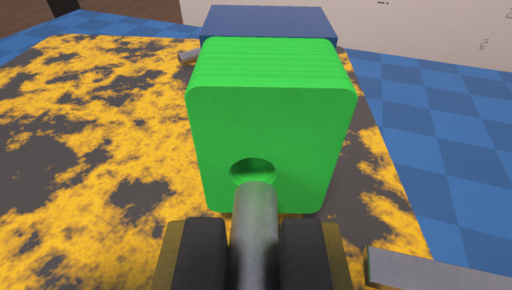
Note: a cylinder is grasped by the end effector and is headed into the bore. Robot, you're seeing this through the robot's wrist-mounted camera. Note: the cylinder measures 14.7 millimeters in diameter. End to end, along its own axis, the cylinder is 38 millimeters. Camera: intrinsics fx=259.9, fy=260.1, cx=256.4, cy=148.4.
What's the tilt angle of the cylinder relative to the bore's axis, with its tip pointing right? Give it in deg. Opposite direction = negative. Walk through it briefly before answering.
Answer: Tip at (255, 194)
30 mm back along its center line: (252, 285)
If it were straight, that would be at (255, 287)
The difference has a component of 3.1 px left
At about 3.77 px/mm, that's 3.1 / 3.77 = 0.8 mm
Its rear end leans asin(0.8 / 30) = 2° that way, so its tip points right
Final answer: 2
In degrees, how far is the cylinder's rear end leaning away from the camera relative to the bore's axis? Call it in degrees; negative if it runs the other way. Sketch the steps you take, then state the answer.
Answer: Tip at (255, 194)
30 mm back along its center line: (252, 285)
If it were straight, that would be at (255, 287)
The difference has a component of 2.1 px towards the camera
At about 1.3 px/mm, that's 2.1 / 1.3 = 1.6 mm
Its rear end leans asin(1.6 / 30) = 3° that way, so its tip points away from the camera
Final answer: -3
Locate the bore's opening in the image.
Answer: (253, 174)
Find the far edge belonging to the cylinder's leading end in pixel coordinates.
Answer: (255, 207)
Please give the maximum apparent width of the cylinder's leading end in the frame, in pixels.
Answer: 42 px
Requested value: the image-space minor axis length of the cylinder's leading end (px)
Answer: 27 px
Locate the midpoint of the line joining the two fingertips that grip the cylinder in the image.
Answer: (253, 239)
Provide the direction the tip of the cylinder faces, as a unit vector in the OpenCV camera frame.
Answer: [0.03, -0.66, 0.75]
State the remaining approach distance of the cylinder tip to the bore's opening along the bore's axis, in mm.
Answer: 10.0 mm
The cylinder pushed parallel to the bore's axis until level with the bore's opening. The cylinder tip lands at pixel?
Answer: (255, 172)
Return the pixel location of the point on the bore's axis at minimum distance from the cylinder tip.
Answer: (252, 196)
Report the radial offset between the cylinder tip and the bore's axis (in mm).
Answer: 1.3 mm
